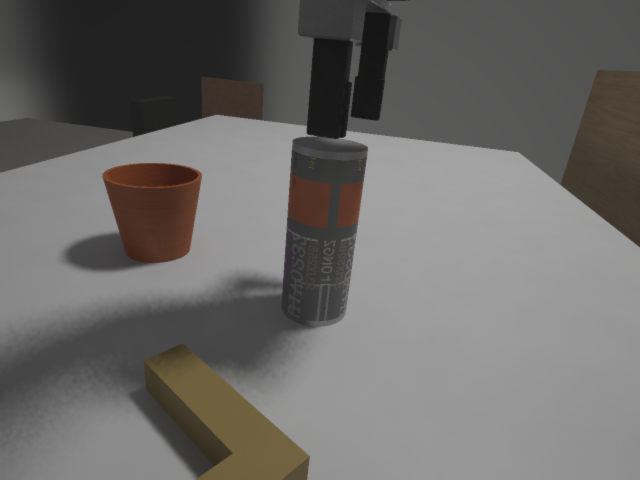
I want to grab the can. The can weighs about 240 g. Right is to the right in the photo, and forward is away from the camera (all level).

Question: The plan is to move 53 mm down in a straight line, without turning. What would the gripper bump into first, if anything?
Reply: Nothing
